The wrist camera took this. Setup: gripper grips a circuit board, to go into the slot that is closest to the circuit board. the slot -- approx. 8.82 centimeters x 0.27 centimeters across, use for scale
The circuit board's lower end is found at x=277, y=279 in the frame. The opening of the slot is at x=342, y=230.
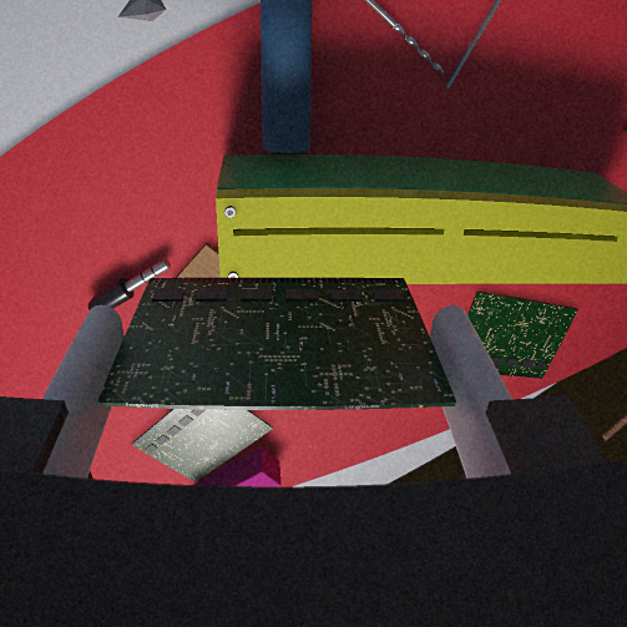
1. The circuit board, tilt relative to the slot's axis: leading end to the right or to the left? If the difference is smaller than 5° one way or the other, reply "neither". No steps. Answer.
neither
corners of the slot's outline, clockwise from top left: x=235, y=229, x=442, y=228, x=441, y=234, x=236, y=235
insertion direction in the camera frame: [-0.05, -0.54, 0.84]
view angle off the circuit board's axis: 29°
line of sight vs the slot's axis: 25°
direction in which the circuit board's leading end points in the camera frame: [0.00, -0.54, 0.84]
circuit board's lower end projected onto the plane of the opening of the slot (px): x=272, y=235
